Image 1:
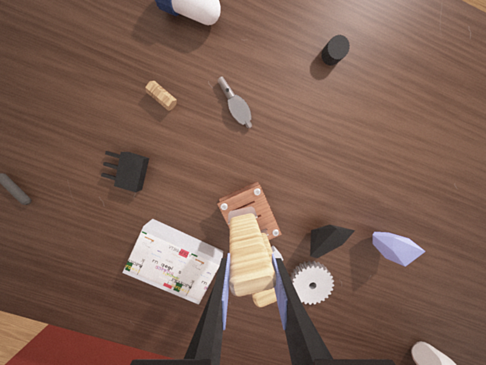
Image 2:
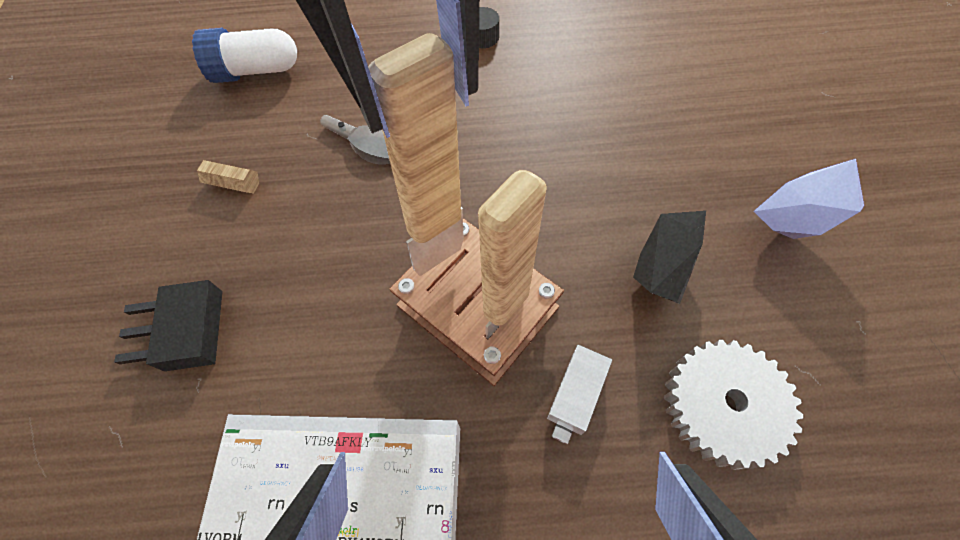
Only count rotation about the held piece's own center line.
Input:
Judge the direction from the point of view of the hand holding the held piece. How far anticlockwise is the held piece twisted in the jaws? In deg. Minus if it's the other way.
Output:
12.2
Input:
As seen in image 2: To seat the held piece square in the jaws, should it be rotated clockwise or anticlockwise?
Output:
clockwise
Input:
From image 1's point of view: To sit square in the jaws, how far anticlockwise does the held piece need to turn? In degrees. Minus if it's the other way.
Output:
-12.2
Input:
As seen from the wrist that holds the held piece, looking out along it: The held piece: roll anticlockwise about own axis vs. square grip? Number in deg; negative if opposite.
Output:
12.2
